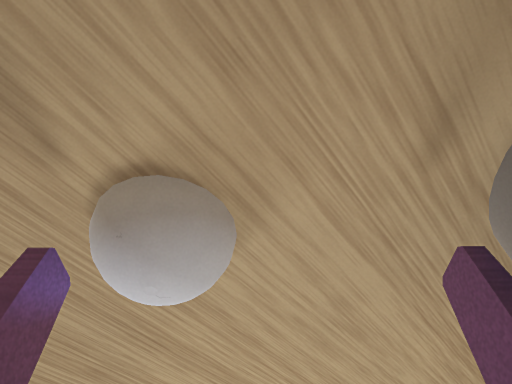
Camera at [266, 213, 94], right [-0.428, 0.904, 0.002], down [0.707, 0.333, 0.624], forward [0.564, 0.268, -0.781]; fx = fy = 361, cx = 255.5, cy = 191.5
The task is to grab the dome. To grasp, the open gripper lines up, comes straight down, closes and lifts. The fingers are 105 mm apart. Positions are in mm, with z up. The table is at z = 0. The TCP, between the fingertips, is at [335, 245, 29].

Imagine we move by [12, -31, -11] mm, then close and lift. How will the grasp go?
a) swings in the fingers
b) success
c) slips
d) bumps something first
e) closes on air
c

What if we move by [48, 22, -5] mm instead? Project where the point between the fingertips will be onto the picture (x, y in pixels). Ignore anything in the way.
[253, 344]

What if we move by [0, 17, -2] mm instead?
[310, 273]

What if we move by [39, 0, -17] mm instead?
[211, 289]
